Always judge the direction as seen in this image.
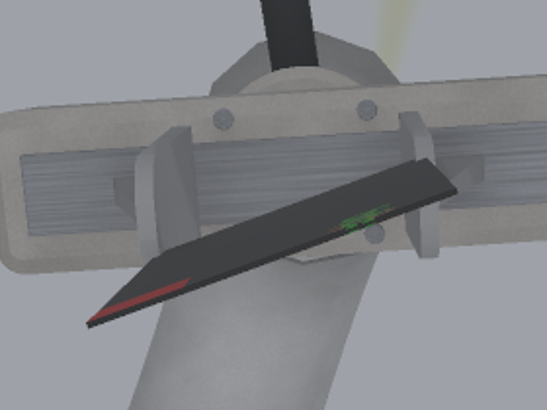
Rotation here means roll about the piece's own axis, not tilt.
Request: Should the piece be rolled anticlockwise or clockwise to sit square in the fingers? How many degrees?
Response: 16° clockwise
